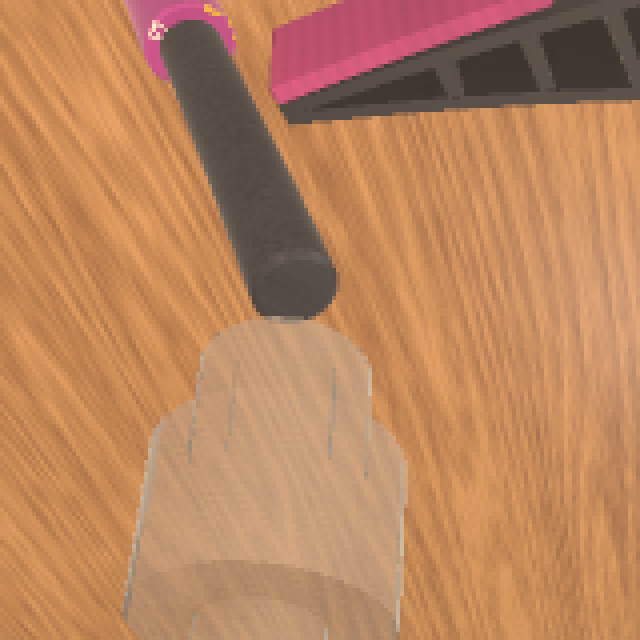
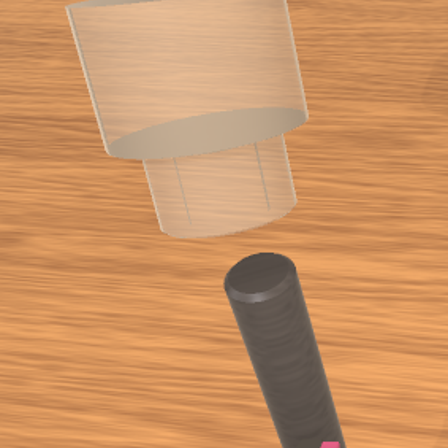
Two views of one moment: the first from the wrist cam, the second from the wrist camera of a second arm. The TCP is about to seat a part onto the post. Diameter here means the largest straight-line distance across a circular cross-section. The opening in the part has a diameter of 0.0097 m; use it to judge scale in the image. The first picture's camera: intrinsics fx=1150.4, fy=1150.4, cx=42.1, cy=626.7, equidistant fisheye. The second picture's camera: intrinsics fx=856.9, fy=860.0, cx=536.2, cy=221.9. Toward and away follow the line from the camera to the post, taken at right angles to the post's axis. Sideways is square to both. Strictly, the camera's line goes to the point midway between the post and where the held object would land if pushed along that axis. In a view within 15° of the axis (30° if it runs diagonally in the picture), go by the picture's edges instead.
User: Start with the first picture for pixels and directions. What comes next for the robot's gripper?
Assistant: Swing the part's back end 19 deg right and 8 deg toward the camera, pivoting on its leading end. Move the part 0.36 cm right and 0.39 cm toward the camera. Then push it straight on.
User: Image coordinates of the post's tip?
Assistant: (295, 291)
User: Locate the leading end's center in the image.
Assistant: (285, 370)
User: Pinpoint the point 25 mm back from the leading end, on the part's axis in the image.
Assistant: (262, 603)
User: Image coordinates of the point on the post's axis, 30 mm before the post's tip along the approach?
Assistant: (378, 510)
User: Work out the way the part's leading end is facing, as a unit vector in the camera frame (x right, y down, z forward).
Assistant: [0.18, -0.90, 0.39]
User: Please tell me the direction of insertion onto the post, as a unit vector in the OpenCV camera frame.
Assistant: [-0.06, -0.78, 0.63]
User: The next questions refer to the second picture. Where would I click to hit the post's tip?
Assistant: (258, 272)
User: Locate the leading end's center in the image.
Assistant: (230, 214)
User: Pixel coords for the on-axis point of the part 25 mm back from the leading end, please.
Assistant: (182, 12)
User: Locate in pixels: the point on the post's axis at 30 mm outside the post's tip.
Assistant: (191, 64)
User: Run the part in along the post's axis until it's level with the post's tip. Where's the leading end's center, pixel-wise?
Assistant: (242, 250)
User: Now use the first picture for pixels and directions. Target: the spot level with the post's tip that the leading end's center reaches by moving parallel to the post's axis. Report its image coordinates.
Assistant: (272, 333)
